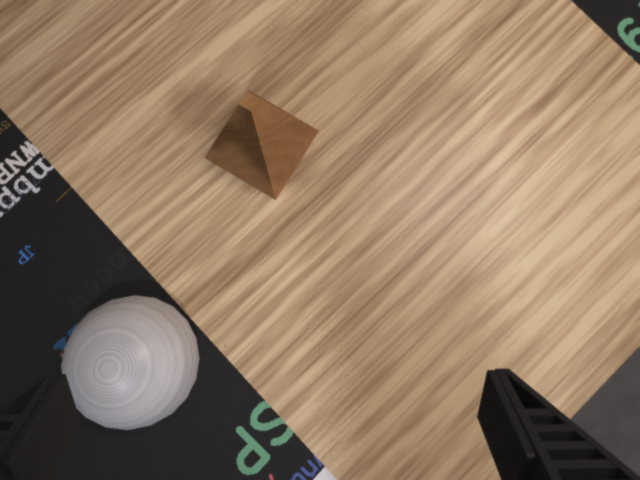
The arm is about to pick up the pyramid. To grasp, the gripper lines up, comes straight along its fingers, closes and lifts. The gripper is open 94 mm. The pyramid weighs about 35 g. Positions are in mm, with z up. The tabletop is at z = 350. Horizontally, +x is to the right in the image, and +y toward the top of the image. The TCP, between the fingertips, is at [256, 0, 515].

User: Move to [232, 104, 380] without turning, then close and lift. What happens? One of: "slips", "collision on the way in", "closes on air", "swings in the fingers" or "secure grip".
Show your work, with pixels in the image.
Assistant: Open fingertips: [163, 145] and [341, 145]
Their height above the table: 30 mm
Way in: clear.
The fingers overlap it by 14 mm from their tips.
They meet a corner or a slope.
That's too steep for friction to hold.
Answer: slips

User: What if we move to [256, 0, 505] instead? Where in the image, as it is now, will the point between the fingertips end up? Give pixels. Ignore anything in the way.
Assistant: [281, 387]

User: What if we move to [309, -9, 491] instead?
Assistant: [474, 413]

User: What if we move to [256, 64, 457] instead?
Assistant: [291, 184]

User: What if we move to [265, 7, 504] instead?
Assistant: [317, 356]
